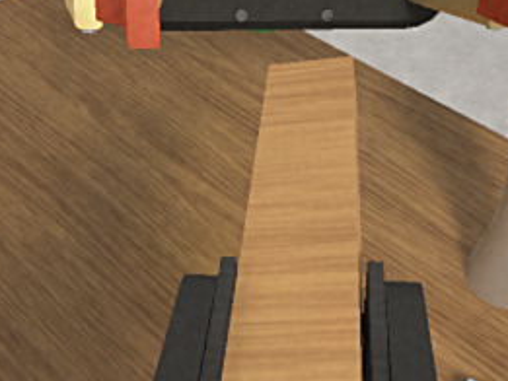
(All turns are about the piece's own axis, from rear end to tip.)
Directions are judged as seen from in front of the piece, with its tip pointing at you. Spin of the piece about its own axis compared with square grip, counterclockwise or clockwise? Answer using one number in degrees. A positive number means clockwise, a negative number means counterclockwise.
7
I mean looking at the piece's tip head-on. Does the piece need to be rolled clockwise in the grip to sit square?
No
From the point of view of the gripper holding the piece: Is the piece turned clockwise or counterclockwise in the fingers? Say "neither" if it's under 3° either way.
Counterclockwise
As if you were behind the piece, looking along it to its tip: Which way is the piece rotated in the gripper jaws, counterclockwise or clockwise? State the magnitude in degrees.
7° counterclockwise
